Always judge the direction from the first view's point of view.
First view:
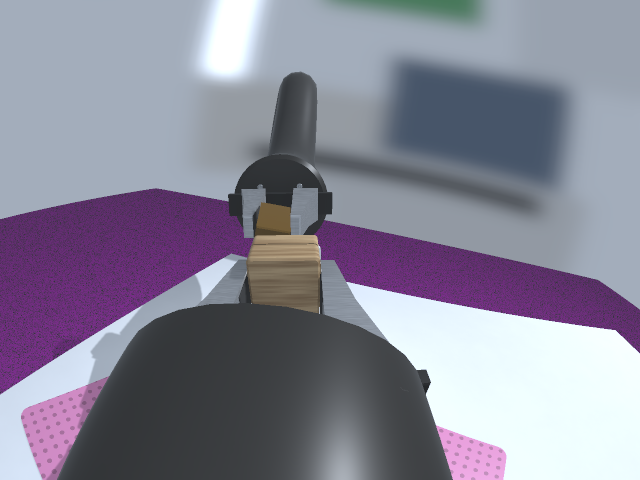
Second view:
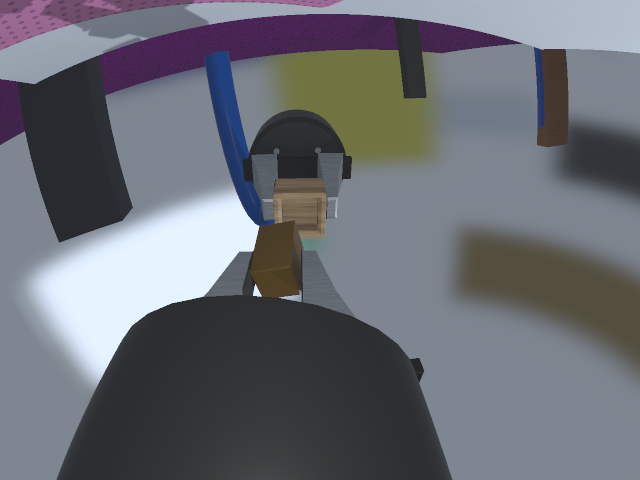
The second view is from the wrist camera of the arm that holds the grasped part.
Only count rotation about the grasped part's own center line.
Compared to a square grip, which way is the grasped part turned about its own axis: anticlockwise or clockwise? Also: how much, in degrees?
Clockwise, 13.1°
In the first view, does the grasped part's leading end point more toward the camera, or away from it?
Toward
